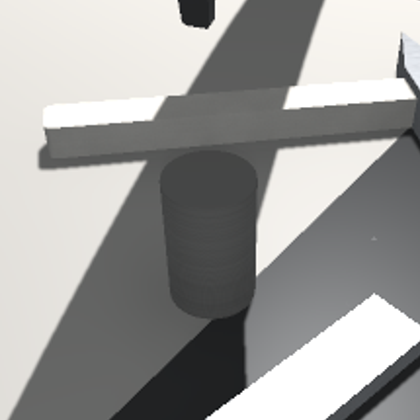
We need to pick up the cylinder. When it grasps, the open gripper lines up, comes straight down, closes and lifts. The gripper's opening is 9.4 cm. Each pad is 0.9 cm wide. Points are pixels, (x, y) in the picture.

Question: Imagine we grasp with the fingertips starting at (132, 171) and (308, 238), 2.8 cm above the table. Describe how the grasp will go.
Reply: It slips out as the fingers close.
